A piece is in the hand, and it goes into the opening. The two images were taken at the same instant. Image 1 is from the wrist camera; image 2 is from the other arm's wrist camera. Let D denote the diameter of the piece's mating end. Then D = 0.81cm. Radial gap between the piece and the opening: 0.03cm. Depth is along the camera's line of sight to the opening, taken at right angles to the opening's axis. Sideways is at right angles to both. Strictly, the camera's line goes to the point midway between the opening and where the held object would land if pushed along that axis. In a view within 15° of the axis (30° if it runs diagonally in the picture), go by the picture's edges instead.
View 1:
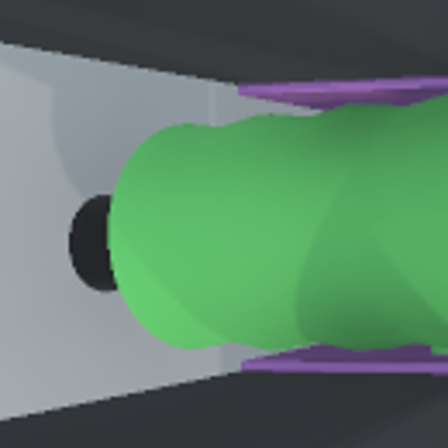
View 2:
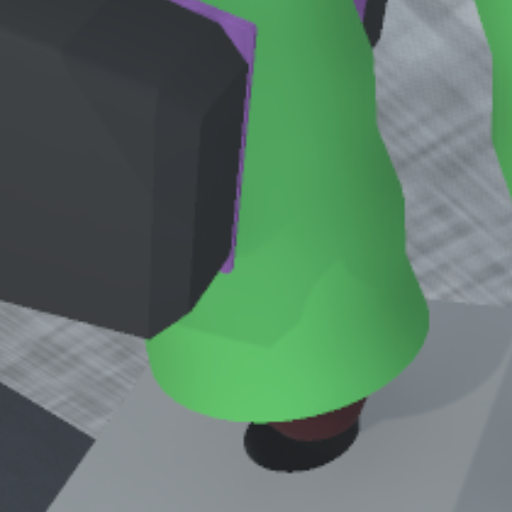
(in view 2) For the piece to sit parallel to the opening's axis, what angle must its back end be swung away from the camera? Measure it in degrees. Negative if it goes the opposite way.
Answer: -1

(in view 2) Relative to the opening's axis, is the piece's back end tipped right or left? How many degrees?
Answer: 1° right

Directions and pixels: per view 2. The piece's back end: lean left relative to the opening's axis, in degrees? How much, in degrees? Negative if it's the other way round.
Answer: -1
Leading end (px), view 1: (135, 239)
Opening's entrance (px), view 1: (106, 243)
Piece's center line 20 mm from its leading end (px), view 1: (294, 230)
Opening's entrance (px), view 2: (302, 431)
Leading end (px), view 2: (318, 411)
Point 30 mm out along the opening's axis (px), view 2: (174, 78)
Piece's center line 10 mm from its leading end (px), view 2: (285, 307)
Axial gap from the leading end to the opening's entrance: 2 mm
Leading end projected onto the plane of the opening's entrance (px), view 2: (325, 431)
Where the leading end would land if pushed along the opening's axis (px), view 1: (120, 239)
